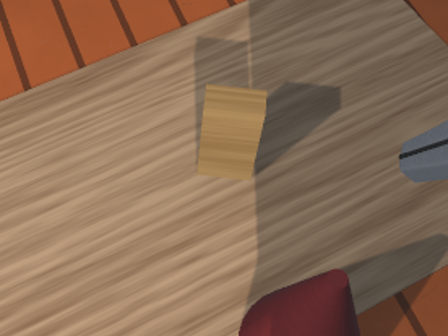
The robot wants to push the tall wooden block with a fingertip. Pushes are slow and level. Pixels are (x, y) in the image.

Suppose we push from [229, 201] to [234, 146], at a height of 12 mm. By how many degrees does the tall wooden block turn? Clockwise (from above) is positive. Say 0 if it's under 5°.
-63
